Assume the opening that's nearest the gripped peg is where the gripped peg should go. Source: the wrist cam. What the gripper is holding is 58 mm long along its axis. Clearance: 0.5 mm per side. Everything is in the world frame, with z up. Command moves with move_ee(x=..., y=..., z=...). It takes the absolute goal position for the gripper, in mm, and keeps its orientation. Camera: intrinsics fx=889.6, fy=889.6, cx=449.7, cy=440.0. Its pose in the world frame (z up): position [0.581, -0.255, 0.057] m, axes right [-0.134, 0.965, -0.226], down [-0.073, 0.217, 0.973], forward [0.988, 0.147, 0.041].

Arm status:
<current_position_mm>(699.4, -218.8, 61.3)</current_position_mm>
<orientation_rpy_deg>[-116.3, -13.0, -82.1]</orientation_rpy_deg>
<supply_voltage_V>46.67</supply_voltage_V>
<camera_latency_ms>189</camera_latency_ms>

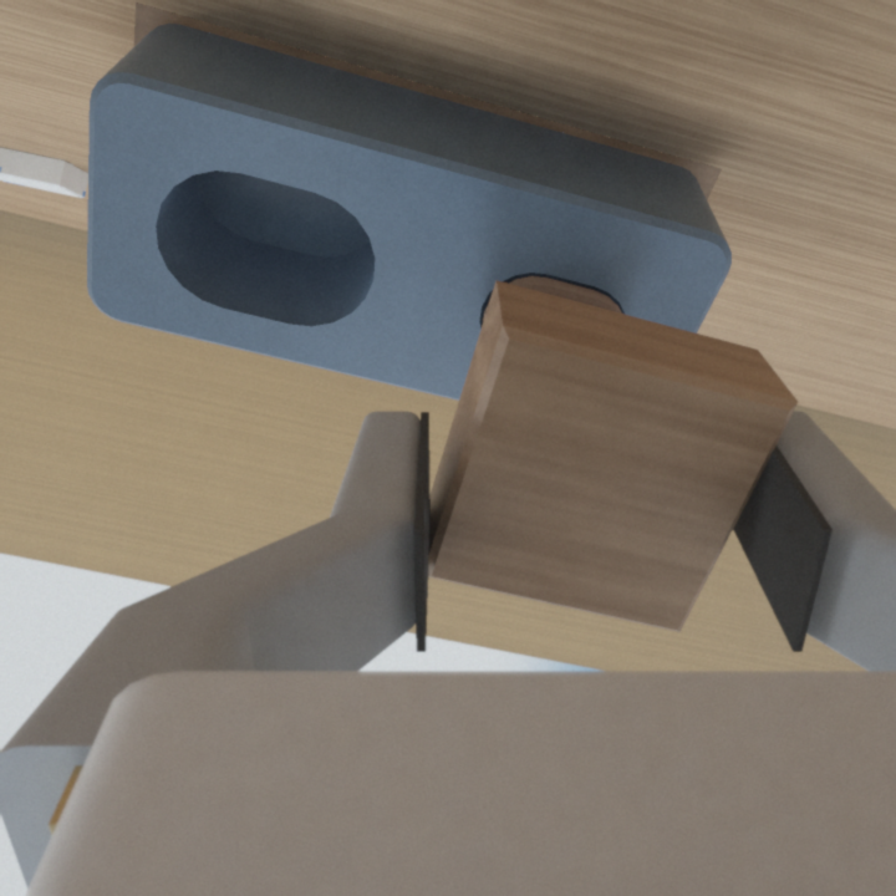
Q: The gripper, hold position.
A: move_ee(x=699.4, y=-218.8, z=61.3)
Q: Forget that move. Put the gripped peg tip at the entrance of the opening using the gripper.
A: move_ee(x=700.8, y=-218.8, z=60.6)
